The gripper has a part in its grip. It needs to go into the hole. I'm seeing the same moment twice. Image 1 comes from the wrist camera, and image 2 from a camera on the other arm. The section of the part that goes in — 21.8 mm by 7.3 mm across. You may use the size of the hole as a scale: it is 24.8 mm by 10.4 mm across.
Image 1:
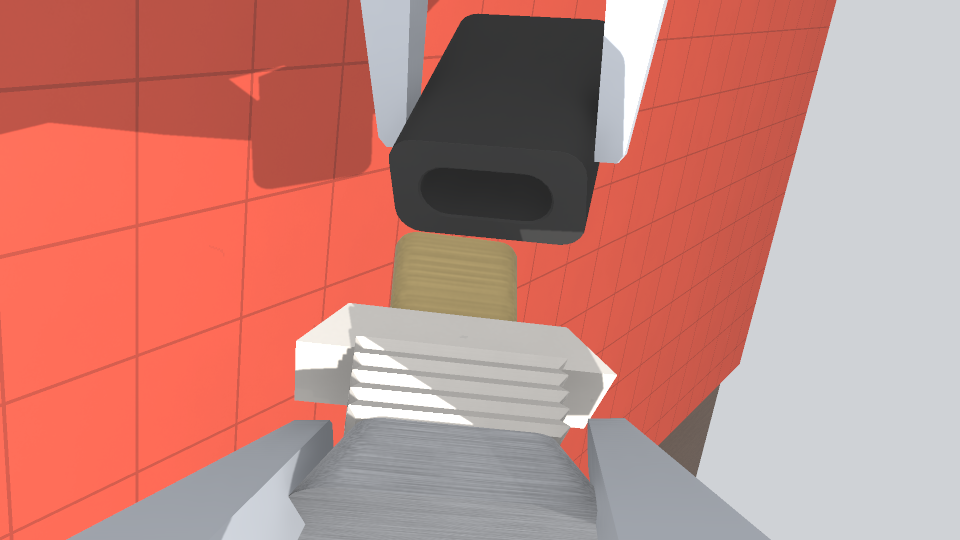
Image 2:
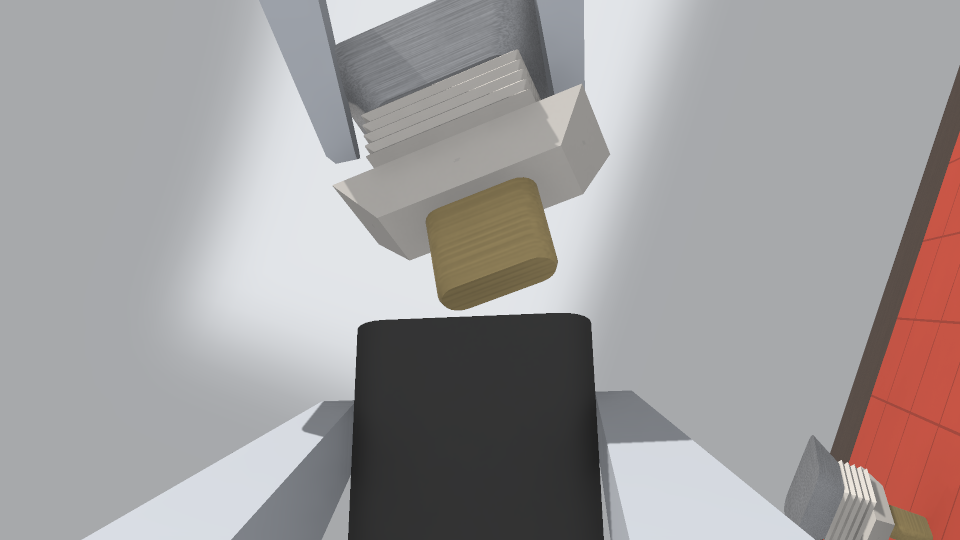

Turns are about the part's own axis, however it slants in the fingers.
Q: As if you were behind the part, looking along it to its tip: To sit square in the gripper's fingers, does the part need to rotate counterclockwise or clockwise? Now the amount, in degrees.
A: 14° counterclockwise
